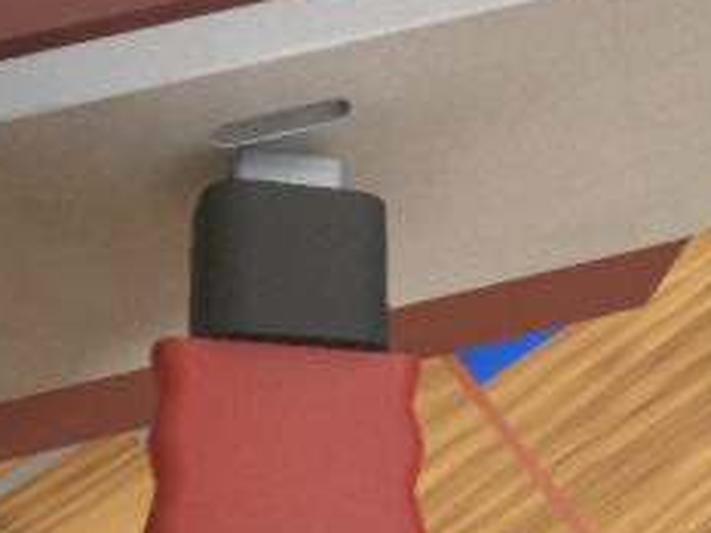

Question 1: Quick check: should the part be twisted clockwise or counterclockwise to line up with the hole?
counterclockwise

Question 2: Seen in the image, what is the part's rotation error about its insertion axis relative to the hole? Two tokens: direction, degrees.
clockwise 15.5

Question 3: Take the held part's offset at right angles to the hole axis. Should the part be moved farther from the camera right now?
No

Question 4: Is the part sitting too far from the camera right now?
Yes

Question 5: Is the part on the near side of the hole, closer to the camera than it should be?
No

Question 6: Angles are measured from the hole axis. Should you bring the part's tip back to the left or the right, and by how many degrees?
The left, 13.9°
